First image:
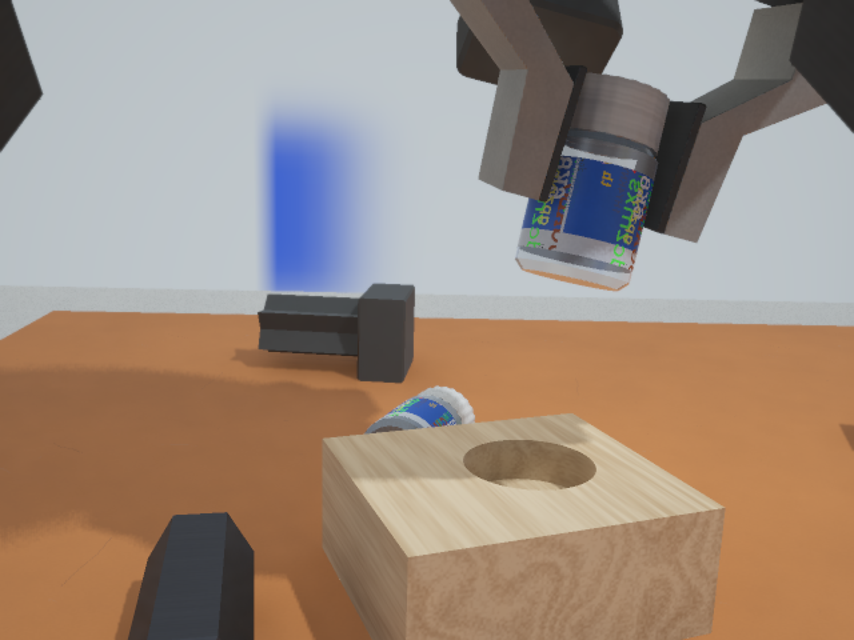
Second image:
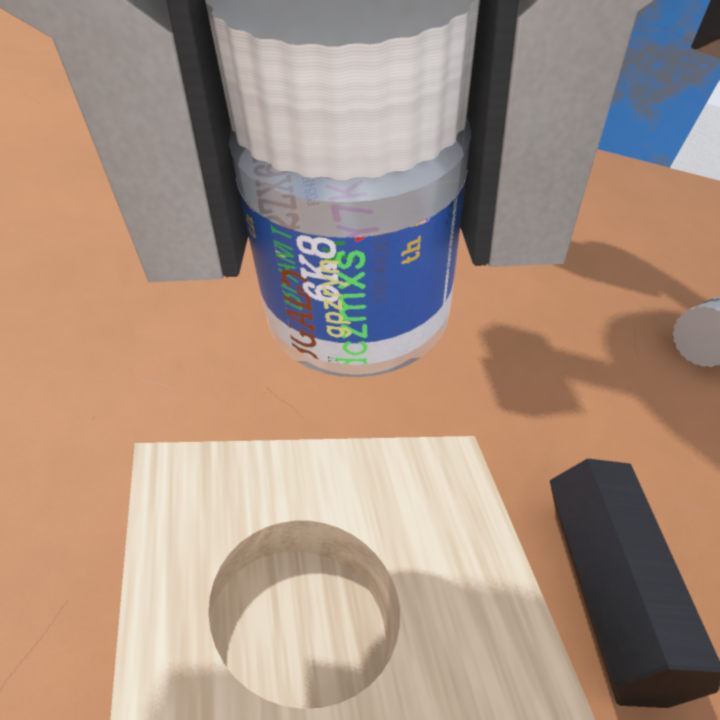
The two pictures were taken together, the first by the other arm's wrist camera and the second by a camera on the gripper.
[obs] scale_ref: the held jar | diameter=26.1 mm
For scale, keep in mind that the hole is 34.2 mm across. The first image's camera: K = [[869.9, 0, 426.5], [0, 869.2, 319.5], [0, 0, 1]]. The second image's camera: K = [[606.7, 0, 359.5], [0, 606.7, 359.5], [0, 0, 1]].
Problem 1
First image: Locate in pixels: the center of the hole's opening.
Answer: (529, 463)

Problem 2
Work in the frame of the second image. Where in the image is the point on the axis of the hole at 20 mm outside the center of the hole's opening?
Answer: (325, 543)

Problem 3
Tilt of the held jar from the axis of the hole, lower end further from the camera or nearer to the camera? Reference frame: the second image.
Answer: Further

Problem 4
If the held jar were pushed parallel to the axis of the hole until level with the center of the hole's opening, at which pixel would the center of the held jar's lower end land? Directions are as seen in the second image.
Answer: (307, 514)

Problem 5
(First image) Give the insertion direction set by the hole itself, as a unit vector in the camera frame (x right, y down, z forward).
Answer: [-0.03, 0.98, 0.22]

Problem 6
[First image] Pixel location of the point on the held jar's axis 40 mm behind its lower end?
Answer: (610, 105)

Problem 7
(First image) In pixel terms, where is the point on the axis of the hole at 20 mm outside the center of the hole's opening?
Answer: (533, 388)

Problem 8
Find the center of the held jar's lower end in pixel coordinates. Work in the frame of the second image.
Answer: (358, 314)

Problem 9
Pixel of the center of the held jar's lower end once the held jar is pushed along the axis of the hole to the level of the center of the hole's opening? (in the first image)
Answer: (555, 492)

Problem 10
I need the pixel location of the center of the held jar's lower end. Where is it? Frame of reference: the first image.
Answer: (569, 280)

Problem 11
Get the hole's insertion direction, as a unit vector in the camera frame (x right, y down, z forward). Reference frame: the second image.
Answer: [-0.20, 0.73, 0.65]

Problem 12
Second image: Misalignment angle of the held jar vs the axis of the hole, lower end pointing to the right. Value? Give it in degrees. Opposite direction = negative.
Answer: 11

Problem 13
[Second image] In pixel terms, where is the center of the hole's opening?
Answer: (307, 603)

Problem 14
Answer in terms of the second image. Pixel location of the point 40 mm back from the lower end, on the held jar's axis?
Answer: (344, 22)

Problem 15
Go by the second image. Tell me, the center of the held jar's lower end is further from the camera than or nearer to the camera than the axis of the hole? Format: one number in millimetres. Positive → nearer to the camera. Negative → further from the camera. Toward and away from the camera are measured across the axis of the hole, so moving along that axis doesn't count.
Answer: -18.0

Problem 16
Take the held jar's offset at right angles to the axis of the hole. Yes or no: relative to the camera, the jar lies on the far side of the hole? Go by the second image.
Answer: Yes

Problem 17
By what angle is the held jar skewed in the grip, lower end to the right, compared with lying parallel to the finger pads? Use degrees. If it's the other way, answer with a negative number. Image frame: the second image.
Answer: 0

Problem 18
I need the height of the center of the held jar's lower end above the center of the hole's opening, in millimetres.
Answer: 51.2 mm

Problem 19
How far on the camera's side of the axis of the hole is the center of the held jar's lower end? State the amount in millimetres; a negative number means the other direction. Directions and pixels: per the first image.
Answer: 17.2
